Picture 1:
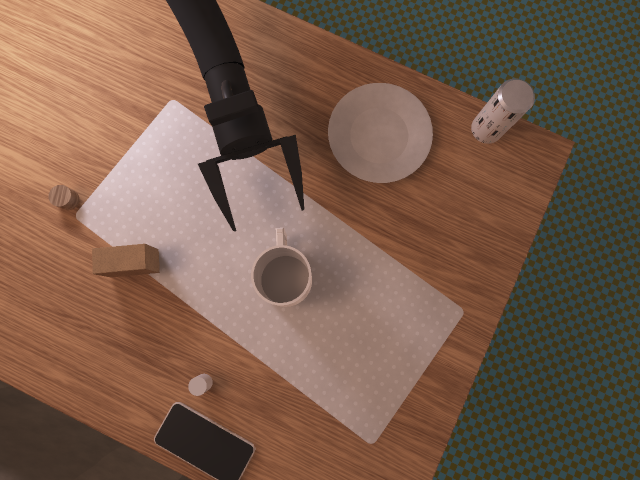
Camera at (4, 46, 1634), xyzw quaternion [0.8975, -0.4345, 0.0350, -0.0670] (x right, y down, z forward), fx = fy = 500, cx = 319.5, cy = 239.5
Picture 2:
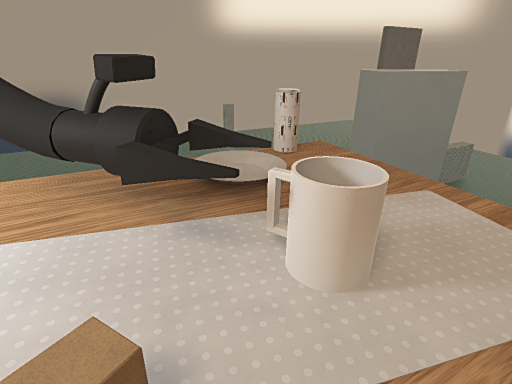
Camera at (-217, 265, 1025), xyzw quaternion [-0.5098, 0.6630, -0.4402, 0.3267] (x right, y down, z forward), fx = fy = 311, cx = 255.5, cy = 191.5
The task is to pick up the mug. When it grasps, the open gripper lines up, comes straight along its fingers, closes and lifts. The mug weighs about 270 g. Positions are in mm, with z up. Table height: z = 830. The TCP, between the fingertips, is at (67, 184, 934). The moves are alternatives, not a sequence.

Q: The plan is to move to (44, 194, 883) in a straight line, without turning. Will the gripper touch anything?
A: No.

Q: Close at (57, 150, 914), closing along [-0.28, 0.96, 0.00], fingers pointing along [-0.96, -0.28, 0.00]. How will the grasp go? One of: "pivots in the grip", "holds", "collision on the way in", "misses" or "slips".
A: holds

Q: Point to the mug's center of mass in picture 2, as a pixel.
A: (325, 225)

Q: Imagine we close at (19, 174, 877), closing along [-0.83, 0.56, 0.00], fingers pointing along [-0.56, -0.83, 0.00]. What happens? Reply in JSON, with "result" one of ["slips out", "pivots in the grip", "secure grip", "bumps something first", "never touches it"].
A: {"result": "bumps something first"}

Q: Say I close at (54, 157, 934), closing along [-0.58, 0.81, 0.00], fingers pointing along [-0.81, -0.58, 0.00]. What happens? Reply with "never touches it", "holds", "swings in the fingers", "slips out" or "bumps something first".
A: never touches it

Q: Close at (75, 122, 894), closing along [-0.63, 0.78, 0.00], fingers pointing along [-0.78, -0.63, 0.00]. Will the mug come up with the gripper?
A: Yes.

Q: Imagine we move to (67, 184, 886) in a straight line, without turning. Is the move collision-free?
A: Yes.
